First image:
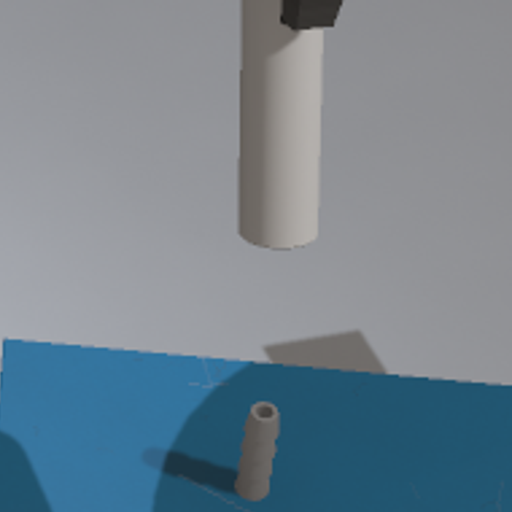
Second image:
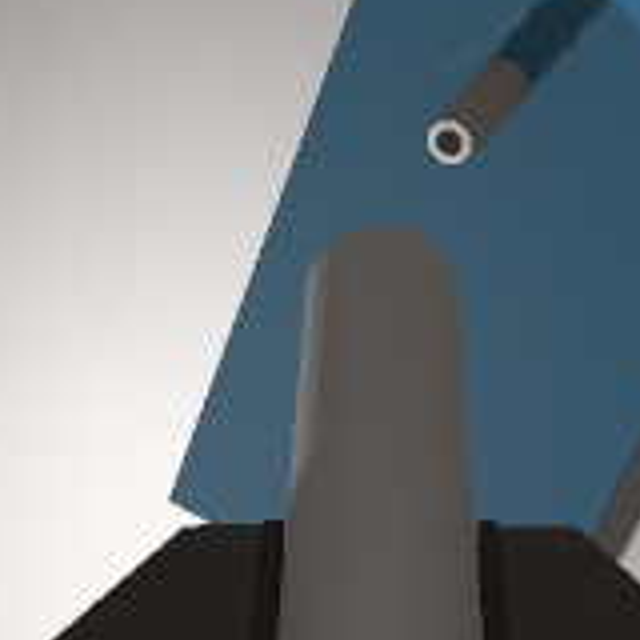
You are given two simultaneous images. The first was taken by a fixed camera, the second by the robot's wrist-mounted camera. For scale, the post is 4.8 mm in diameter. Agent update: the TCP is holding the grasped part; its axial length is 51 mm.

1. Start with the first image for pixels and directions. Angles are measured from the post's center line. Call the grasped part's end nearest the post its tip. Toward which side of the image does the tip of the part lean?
Right
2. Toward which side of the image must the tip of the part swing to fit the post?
Left
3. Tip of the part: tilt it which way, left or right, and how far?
7° to the left
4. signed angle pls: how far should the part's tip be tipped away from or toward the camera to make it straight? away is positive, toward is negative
+18°
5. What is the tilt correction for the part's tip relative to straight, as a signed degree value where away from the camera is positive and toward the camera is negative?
+18°
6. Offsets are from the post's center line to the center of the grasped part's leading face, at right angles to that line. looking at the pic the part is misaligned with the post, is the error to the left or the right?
to the left
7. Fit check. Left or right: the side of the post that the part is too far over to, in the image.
Left
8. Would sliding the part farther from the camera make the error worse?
Yes
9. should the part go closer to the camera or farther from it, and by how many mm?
closer to the camera, 4 mm
